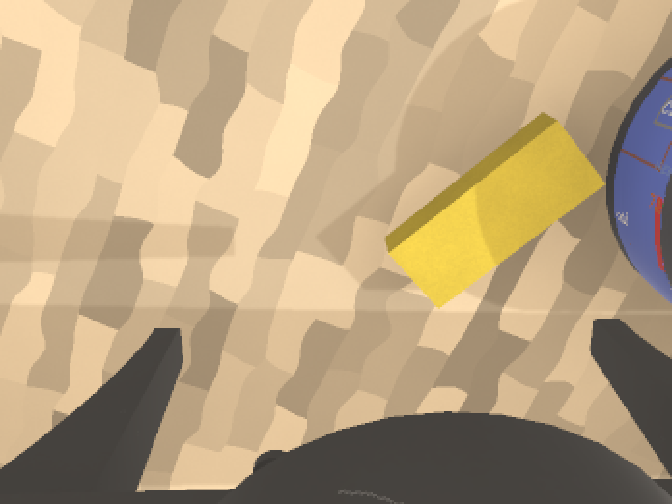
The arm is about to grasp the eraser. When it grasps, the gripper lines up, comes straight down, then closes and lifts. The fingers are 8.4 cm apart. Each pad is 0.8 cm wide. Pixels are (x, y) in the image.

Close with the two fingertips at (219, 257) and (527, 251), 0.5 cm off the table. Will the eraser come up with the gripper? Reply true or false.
false
